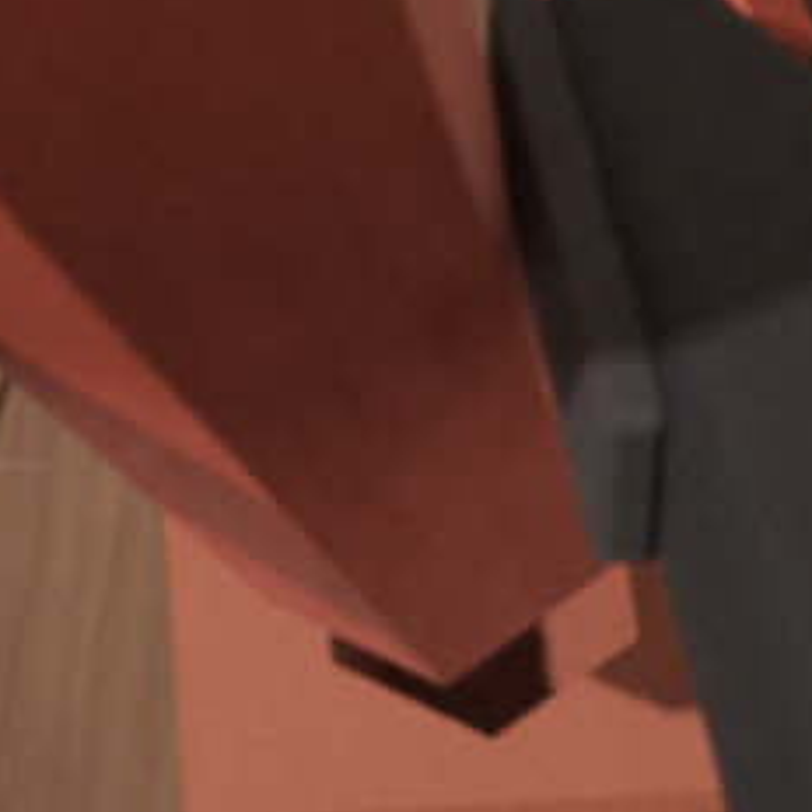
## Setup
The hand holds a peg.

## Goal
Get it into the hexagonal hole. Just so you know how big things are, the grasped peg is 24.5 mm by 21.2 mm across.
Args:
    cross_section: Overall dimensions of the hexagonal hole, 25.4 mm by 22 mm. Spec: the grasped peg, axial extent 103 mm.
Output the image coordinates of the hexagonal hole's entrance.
x=470, y=563
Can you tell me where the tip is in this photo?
x=425, y=493
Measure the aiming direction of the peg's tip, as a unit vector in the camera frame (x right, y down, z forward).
[0.33, 0.37, 0.87]
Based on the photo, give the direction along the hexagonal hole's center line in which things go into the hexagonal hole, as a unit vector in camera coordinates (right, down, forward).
[0.33, 0.37, 0.87]
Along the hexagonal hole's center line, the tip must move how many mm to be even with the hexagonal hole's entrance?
Can't tell exactly from nearly end-on: about 21 to 39 mm. A look from the side would settle it.
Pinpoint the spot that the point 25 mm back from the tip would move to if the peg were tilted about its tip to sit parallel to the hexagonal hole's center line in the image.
x=362, y=393
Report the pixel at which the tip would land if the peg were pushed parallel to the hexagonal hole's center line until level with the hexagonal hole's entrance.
x=470, y=566
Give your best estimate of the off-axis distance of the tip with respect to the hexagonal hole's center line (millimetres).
0.2
